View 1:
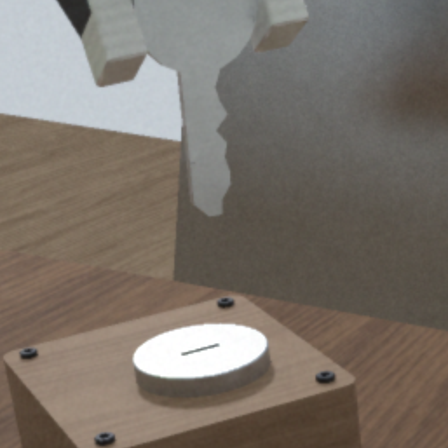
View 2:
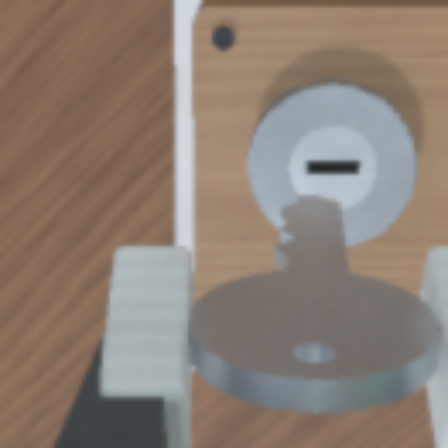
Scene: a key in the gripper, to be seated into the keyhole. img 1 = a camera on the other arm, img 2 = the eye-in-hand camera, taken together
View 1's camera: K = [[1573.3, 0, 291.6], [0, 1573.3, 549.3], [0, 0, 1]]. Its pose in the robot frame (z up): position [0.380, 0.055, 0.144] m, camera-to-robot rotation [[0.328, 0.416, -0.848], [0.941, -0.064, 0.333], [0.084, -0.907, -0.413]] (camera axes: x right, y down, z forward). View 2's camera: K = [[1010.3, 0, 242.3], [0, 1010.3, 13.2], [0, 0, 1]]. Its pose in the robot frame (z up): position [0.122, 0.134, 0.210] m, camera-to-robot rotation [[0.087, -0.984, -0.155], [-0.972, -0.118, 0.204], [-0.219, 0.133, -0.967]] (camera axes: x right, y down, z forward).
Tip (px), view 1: [214, 214]
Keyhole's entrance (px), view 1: [200, 349]
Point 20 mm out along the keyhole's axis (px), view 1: [187, 260]
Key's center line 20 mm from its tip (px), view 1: [204, 115]
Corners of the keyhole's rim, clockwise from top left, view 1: [178, 353], [218, 342], [222, 346], [182, 356]
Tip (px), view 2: [307, 202]
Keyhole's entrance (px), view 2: [333, 168]
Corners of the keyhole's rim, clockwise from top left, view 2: [306, 161], [360, 161], [359, 174], [306, 174]
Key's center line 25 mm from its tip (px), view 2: [310, 271]
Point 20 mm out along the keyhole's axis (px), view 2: [343, 205]
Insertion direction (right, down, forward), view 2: [0.01, -0.14, 0.99]
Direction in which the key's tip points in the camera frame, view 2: [0.05, -0.14, 0.99]
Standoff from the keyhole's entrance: 29 mm
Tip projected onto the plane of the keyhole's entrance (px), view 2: [298, 147]
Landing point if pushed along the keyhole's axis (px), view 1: [232, 348]
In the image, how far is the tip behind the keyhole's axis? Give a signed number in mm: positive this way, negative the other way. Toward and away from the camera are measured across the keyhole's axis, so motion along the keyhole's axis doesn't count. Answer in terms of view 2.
-5
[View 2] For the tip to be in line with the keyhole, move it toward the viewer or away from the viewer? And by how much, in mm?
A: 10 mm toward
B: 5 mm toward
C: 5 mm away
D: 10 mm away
C
